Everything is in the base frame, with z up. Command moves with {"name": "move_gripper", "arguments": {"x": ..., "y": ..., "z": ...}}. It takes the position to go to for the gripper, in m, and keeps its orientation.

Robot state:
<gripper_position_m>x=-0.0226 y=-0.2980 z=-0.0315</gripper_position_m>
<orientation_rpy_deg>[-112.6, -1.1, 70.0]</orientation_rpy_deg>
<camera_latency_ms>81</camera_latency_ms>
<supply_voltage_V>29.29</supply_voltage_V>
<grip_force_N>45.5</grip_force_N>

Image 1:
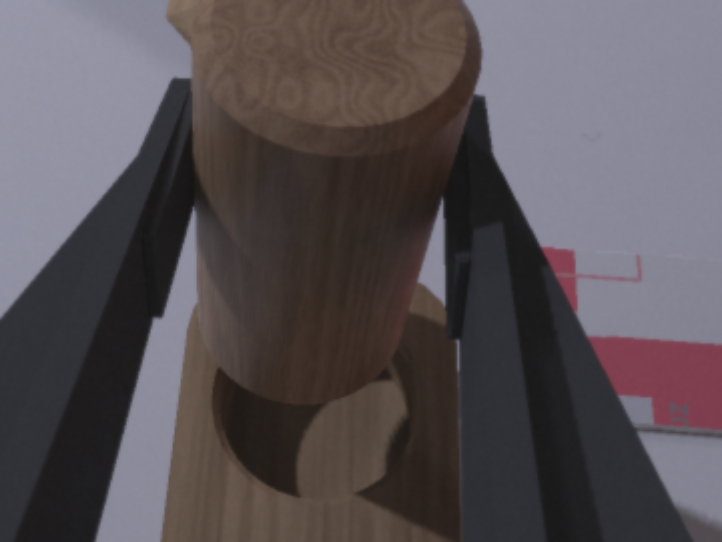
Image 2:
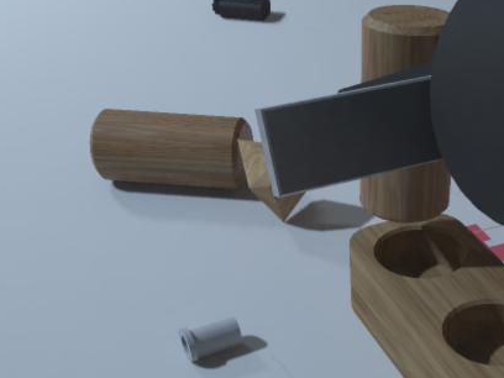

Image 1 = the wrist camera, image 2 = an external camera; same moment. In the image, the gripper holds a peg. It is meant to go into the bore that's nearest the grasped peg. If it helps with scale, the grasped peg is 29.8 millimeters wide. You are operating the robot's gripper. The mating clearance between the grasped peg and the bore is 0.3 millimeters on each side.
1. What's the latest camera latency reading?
81 ms
